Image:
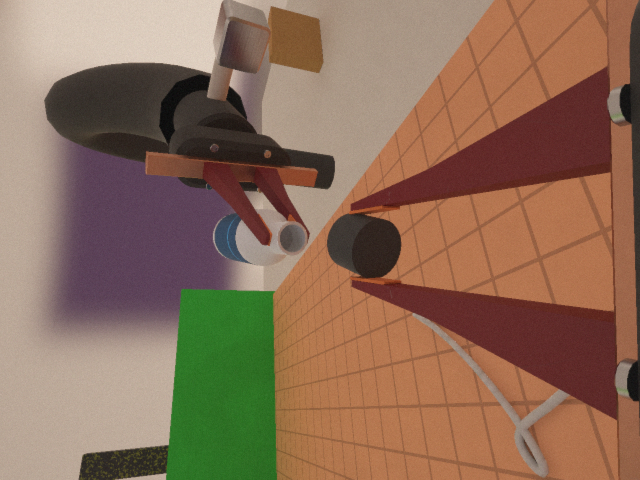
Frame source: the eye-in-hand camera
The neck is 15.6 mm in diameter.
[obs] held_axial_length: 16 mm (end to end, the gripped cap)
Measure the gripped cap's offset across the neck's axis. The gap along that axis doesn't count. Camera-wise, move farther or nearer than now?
Nearer
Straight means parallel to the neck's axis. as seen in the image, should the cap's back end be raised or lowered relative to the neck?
it should be raised.
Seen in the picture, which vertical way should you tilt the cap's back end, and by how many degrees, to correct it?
Up, 10°
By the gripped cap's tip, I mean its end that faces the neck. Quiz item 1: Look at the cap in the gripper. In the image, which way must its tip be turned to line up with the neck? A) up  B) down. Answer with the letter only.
B
